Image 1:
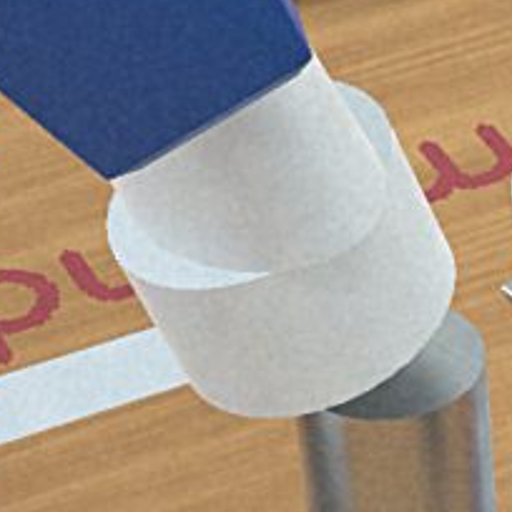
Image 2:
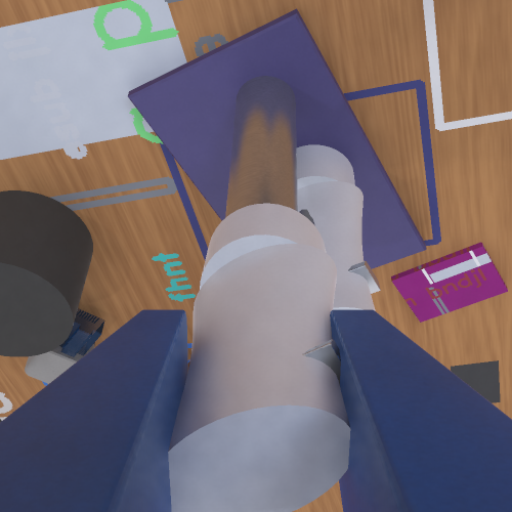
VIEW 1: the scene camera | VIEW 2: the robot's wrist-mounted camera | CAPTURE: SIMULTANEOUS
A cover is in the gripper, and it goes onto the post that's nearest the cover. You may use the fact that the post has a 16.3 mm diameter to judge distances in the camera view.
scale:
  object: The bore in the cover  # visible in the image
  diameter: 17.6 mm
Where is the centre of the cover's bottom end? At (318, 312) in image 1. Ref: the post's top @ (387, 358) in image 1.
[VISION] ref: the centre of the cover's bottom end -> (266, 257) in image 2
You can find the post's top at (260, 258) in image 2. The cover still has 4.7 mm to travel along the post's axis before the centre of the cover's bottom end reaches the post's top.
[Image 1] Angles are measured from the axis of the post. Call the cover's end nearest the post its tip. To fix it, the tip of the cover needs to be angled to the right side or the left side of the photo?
It needs to be angled to the left side.

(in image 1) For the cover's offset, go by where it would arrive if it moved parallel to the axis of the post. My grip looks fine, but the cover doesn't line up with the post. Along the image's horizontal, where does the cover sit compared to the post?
To the left of it.

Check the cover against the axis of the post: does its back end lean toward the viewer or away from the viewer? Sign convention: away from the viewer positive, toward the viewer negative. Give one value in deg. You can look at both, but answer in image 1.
-3

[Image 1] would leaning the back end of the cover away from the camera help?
yes

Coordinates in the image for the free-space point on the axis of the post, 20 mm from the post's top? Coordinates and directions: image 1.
(368, 159)

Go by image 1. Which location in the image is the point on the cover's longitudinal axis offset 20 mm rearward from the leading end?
(223, 132)

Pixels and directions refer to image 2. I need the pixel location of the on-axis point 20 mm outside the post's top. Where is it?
(257, 331)

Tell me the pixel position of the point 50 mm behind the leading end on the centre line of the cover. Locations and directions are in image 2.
(254, 415)

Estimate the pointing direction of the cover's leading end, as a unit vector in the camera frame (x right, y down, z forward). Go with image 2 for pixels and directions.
[0.04, -0.40, 0.91]

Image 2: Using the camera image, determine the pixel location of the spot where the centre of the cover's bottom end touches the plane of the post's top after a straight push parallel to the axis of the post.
(267, 241)

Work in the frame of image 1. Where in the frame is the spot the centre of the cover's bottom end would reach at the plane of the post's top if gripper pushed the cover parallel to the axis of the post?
(323, 358)
